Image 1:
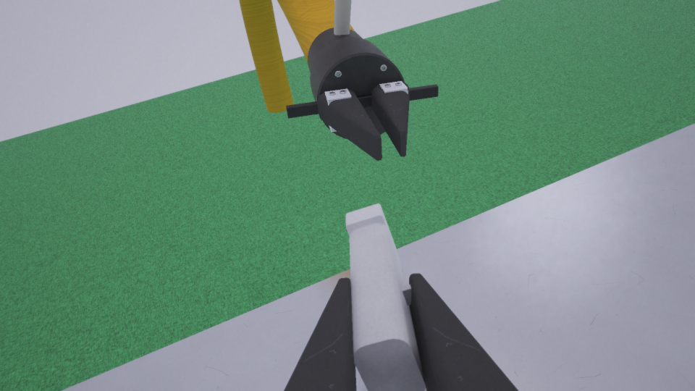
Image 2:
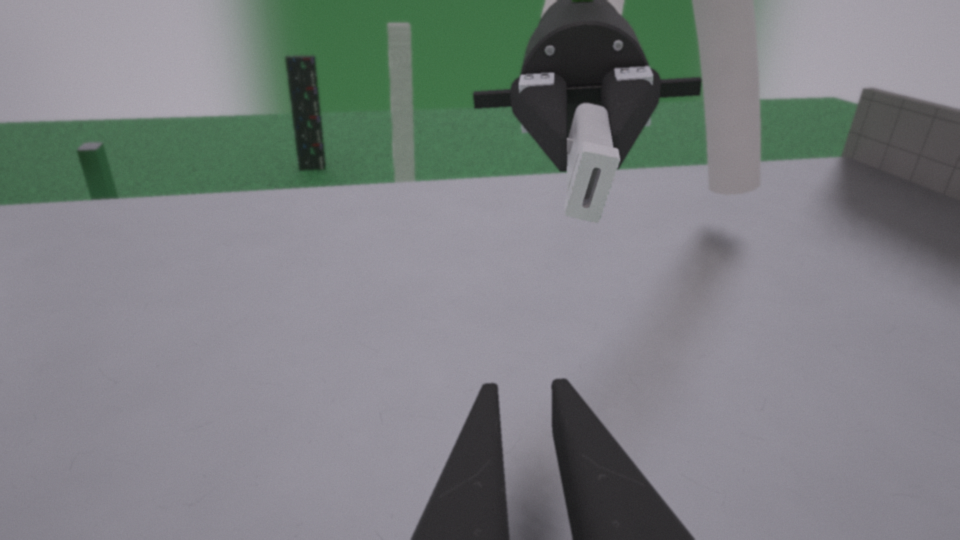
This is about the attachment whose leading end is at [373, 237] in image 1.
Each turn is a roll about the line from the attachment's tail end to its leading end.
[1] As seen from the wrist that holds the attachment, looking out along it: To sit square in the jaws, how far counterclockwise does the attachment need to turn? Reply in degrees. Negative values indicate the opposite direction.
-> -15.8
